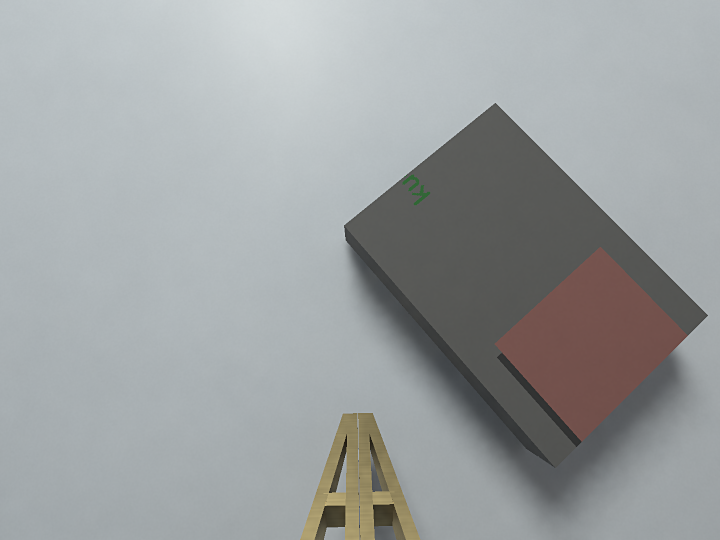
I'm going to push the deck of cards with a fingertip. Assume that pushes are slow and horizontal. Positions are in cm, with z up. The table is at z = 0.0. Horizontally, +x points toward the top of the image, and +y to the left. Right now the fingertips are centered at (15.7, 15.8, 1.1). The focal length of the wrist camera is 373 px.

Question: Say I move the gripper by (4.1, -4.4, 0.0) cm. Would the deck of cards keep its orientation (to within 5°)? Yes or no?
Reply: Yes

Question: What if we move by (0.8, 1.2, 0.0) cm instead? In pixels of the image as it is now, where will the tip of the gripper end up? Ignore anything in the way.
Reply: (321, 394)

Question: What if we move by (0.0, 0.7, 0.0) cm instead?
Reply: (335, 419)

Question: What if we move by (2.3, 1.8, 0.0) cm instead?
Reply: (304, 344)
